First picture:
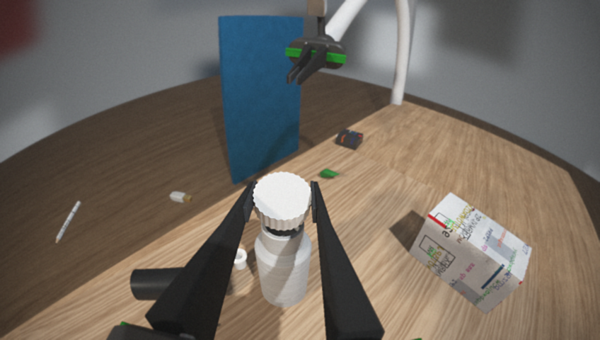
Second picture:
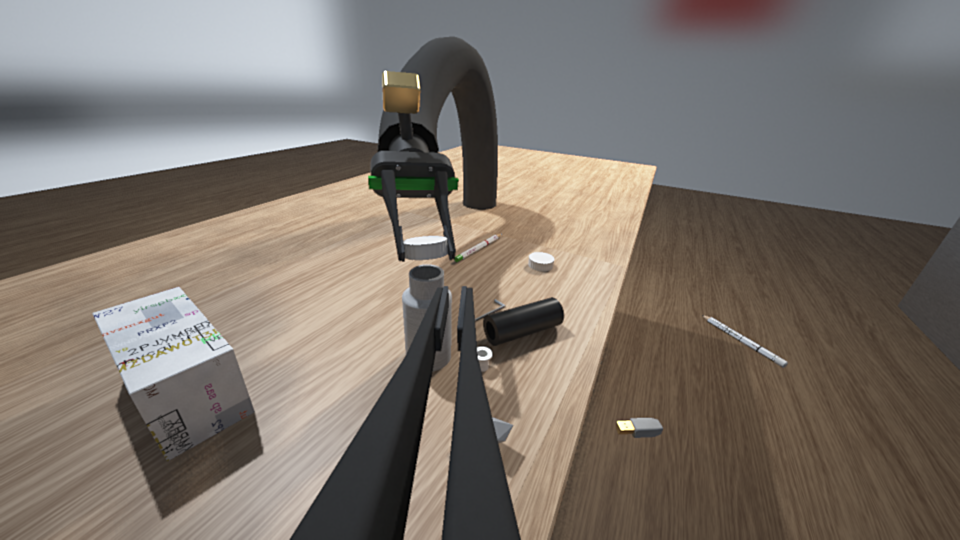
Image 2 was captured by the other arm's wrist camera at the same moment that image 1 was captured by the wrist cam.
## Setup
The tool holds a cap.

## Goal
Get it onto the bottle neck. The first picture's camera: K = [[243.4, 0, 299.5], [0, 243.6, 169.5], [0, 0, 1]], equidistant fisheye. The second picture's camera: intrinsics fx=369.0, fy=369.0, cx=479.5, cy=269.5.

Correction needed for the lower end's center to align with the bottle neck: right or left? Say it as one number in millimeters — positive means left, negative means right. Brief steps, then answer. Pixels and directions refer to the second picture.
Lower end at [426, 255], bottle neck at [426, 272]
Gap along the axis ≈ 17.0 mm
Pushed straight on, it lands at [426, 272]
Its miss has a component of 0.2 px right
Scale that way ≈ 1.13 px/mm
Offset = 0.2 / 1.13 = 0.2 mm
Answer: +0.2

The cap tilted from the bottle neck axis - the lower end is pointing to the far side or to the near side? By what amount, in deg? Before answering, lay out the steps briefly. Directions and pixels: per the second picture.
Lower end at [426, 255]
10 mm back along its center line: [425, 244]
If it were straight, that would be at [426, 244]
The difference has a component of 1.1 px to the far side
At about 0.48 px/mm, that's 1.1 / 0.48 = 2.3 mm
Its tail end leans asin(2.3 / 10) = 13° that way, so its lower end points to the near side
Answer: near side, 13°

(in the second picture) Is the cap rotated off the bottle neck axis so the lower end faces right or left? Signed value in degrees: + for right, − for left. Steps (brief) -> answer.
Lower end at [426, 255]
10 mm back along its center line: [425, 244]
If it were straight, that would be at [426, 244]
The difference has a component of 0.8 px left
At about 1.17 px/mm, that's 0.8 / 1.17 = 0.7 mm
Its tail end leans asin(0.7 / 10) = 4° that way, so its lower end points right
Answer: +4

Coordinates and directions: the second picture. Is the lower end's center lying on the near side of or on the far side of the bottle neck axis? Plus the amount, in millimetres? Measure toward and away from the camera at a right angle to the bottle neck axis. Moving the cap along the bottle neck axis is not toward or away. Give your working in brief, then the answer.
The second picture: lower end at [426, 255], bottle neck at [426, 272]
The first picture: lower end at [282, 205], bottle neck at [282, 223]
Let g be the gap along the axis, d the offset away from the second picture's camera, and s the offset to the right in the second picture
s ≈ 0.2 mm
In the second picture it looks 14.8 mm out along the axis: 0.88 g + 0.48 d = 14.8
In the first picture it looks 11.8 mm out along the axis: 0.69 g - 0.71 d + 0.12 s = 11.8
Solving: g = 16.9 mm, d = -0.2 mm
Answer: near side, 0.2 mm
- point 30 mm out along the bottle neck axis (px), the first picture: [282, 191]
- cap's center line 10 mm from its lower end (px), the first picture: [282, 197]
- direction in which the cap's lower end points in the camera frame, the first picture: [-0.08, 0.67, 0.74]
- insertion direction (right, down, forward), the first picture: [-0.04, 0.83, 0.56]
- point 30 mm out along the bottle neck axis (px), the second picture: [425, 241]
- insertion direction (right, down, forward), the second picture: [-0.05, 0.88, 0.47]
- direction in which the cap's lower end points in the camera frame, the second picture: [0.05, 0.96, 0.26]
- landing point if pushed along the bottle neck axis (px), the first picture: [282, 223]
